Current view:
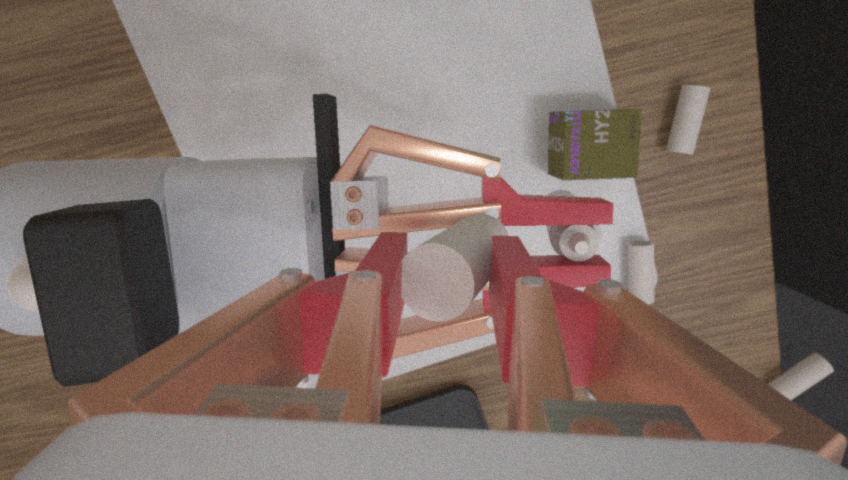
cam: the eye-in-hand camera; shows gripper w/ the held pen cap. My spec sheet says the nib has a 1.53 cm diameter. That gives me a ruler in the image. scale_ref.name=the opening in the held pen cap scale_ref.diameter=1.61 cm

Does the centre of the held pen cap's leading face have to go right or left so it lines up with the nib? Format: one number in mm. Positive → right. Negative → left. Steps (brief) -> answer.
Leading end at (480, 242), nib at (581, 247)
Gap along the axis ≈ 11.1 mm
Pushed straight on, it lands at (483, 236)
Its miss has a component of 99.0 px left
Scale that way ≈ 2.92 px/mm
Offset = 99.0 / 2.92 = 33.9 mm
=> 33.9
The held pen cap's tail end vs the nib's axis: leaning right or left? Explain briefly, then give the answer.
Leading end at (480, 242)
50 mm back along its center line: (435, 282)
If it were straight, that would be at (465, 282)
The difference has a component of 30.1 px left
At about 4.08 px/mm, that's 30.1 / 4.08 = 7.4 mm
Its tail end leans asin(7.4 / 50) = 9° that way, so its leading end points right
=> Left
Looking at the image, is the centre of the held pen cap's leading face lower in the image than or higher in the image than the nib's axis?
Higher
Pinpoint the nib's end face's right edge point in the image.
(588, 248)
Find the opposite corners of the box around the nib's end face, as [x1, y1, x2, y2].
[575, 241, 588, 254]
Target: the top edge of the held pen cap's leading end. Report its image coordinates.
(481, 213)
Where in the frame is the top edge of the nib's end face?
(582, 241)
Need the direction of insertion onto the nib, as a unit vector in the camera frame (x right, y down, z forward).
[0.18, -0.19, 0.97]
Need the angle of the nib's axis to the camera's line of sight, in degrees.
13 degrees
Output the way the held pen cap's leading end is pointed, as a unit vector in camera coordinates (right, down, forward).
[0.32, -0.19, 0.93]
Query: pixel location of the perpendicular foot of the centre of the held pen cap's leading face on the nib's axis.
(585, 254)
